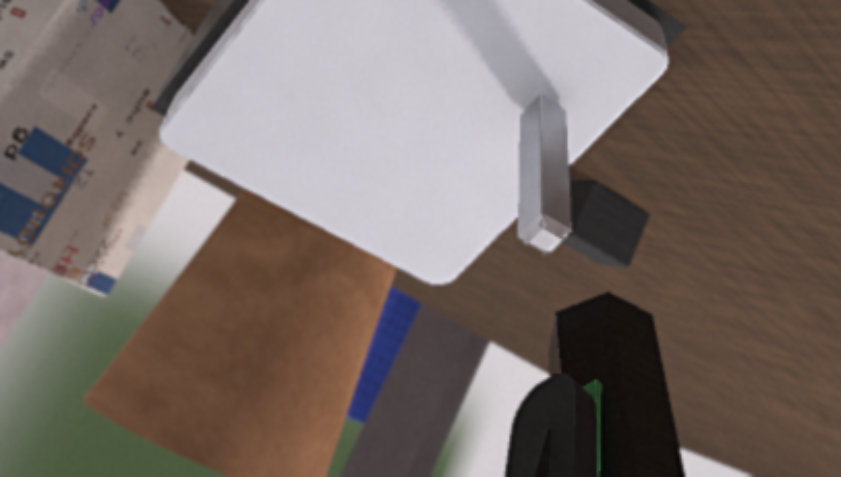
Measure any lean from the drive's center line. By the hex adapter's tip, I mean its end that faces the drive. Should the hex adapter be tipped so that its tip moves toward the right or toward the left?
Its tip should move toward the right.
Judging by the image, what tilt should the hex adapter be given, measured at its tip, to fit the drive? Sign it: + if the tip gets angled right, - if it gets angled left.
3.1°
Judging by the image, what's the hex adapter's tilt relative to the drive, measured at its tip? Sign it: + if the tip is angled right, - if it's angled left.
-3.1°
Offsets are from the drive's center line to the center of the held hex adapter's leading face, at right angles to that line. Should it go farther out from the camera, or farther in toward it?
Farther out from the camera, 8 mm.
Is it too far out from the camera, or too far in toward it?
Too far in toward the camera, 8 mm.
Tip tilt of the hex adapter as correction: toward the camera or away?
As correction, the tip should be tilted 3.0° toward the camera.
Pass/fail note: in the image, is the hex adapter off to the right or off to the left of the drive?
Off to the right
